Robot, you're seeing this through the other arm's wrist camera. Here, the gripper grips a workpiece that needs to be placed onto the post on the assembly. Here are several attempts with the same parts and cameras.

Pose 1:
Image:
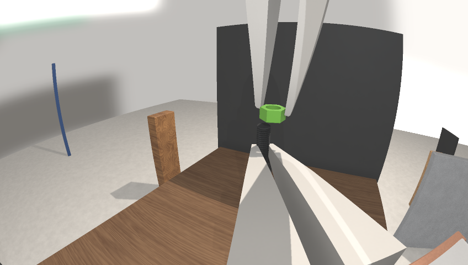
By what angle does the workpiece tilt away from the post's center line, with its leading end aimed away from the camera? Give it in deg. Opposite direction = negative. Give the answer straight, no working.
-5
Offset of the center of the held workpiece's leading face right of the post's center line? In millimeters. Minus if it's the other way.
4.8
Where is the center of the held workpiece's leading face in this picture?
(272, 119)
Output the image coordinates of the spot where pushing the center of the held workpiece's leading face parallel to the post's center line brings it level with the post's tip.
(272, 124)

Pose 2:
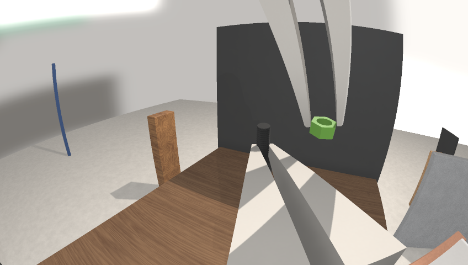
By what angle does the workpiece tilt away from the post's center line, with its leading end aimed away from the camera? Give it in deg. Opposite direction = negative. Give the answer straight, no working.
0
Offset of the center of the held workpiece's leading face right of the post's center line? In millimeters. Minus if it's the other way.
32.4
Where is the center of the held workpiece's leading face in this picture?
(322, 133)
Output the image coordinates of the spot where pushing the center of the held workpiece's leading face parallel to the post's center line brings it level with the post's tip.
(321, 133)

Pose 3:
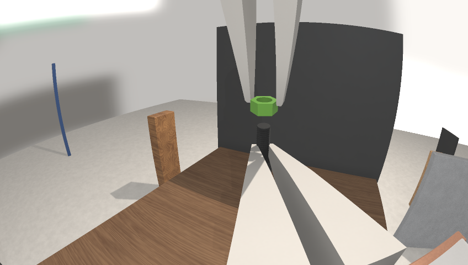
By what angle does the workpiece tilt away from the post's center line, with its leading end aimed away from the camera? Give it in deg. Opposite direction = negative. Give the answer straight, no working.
0
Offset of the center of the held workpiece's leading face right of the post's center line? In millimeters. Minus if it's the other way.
0.0
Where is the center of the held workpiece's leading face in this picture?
(264, 111)
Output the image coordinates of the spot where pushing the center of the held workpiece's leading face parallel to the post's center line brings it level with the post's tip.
(263, 125)

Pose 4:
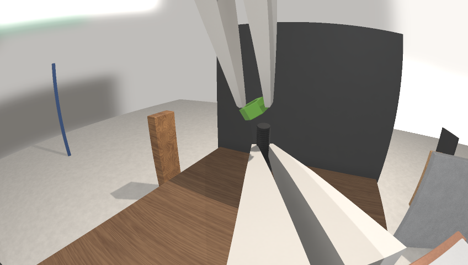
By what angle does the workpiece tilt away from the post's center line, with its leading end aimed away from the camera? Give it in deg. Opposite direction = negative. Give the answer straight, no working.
-10
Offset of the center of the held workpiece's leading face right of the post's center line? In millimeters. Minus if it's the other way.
-3.7
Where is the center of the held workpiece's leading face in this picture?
(257, 114)
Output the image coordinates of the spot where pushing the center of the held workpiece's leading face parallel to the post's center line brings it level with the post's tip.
(257, 125)

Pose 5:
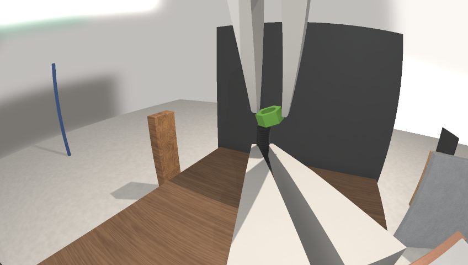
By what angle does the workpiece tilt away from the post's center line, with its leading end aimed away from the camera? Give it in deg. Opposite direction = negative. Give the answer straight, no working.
-5
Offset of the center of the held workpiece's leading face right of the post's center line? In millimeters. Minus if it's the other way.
4.3
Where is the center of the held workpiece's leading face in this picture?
(271, 121)
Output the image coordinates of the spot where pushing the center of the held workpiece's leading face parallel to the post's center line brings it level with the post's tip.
(271, 126)

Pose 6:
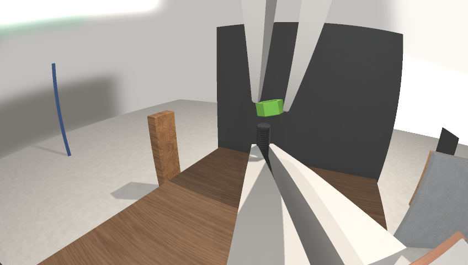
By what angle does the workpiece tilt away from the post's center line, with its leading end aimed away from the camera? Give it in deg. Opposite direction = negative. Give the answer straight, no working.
-14
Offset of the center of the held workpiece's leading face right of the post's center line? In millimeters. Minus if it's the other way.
3.9
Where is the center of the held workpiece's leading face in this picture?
(271, 113)
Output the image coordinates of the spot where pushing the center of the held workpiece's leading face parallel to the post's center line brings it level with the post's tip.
(270, 126)

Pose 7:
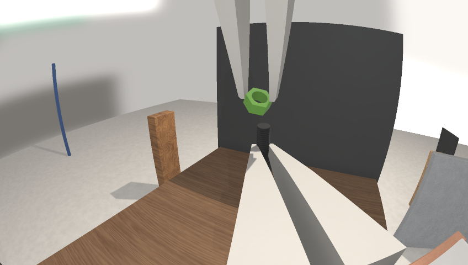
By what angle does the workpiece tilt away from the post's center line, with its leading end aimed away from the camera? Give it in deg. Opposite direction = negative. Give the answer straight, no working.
26
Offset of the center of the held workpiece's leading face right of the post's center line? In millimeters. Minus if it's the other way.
-4.3
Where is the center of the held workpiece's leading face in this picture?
(256, 105)
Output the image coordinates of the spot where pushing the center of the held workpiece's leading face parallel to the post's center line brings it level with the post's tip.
(256, 123)

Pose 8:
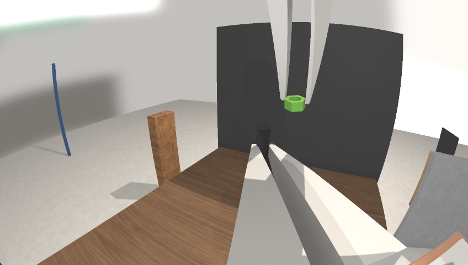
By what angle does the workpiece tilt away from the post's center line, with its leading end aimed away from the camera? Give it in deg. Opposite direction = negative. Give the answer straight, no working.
3
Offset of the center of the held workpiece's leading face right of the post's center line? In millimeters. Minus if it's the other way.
18.6
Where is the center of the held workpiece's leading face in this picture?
(295, 108)
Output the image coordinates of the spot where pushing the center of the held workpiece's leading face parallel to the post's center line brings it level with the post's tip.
(295, 109)
